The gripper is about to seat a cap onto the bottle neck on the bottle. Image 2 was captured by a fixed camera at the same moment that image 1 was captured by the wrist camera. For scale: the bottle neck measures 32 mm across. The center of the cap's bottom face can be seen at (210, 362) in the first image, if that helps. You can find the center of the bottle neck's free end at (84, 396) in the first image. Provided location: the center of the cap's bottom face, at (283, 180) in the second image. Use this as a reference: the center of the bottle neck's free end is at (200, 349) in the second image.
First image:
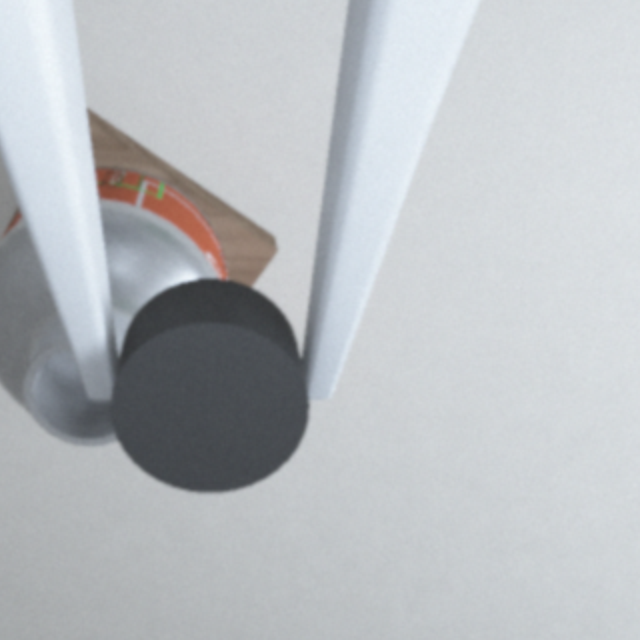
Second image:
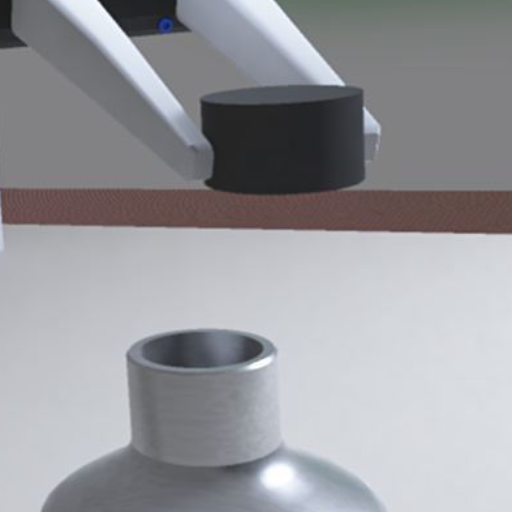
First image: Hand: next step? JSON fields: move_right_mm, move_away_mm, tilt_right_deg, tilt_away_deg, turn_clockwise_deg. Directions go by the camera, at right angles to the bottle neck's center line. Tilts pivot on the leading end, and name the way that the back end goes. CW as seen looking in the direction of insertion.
{"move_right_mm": -26.8, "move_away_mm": 30.9, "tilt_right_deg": 0, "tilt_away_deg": 0, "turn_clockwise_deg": 0}

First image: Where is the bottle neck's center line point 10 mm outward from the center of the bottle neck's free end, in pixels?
(78, 416)

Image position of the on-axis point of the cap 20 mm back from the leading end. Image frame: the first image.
(210, 413)

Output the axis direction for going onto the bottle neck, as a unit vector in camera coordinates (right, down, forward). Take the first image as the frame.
[0.01, -0.58, 0.81]

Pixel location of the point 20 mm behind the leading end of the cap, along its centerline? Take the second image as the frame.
(280, 95)

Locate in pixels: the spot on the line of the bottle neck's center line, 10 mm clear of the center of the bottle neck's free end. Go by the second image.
(198, 303)

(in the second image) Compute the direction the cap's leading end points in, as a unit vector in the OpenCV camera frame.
[0.08, 0.98, 0.17]

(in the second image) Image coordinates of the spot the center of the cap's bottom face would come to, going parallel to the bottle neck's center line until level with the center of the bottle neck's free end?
(288, 302)

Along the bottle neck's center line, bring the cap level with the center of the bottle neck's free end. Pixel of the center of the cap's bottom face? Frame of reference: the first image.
(210, 305)
